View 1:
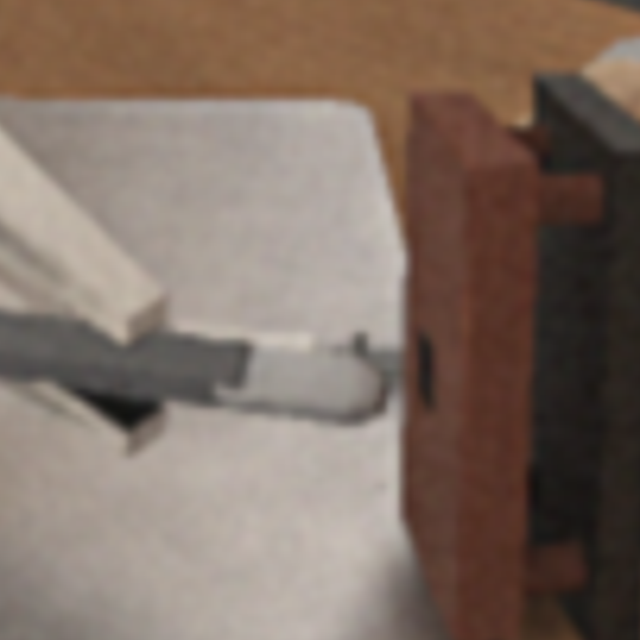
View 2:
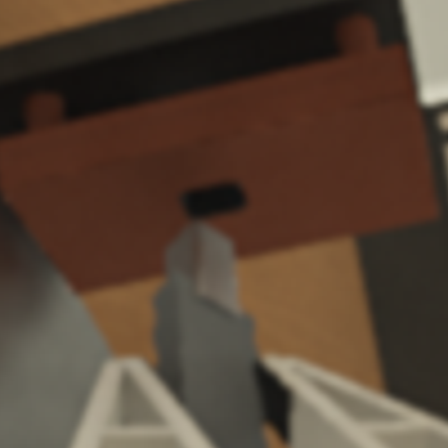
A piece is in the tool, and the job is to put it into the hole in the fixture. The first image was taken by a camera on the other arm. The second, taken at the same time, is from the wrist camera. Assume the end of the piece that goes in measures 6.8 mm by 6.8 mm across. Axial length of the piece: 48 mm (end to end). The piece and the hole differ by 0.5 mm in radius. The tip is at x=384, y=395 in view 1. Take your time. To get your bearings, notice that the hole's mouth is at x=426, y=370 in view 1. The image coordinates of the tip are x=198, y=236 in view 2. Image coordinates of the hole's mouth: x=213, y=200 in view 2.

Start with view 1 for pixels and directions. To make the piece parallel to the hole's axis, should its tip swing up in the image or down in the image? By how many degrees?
Up, 10 degrees
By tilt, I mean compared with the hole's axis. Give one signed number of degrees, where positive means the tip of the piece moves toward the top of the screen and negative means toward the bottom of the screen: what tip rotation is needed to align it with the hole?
10
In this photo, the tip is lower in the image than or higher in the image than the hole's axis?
Lower
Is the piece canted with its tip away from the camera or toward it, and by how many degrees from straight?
Tip toward the camera, 24°
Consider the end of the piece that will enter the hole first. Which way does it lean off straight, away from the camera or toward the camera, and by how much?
Toward the camera, 24°
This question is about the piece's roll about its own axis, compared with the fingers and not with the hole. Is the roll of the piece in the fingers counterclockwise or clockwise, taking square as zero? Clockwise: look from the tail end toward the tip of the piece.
Clockwise
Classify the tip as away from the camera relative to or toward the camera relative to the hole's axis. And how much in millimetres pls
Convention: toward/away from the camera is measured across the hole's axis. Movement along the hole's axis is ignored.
Away, 1.0 mm
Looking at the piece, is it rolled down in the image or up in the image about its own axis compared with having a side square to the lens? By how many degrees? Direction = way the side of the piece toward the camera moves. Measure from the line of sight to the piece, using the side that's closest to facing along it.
Can't tell exactly from this view: probably between 46 degrees up and 2 degrees down. I'd look again from closer, or from another side.
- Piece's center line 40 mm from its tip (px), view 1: x=39, y=350
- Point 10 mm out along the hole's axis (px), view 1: x=335, y=375
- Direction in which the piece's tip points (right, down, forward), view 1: [0.98, 0.11, -0.15]
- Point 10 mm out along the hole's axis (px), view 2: x=224, y=269
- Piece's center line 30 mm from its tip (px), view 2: x=209, y=392
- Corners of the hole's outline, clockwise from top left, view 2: x=178, y=193, x=236, y=180, x=248, y=208, x=191, y=220
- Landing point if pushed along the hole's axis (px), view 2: x=193, y=205
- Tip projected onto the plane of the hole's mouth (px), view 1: x=425, y=393
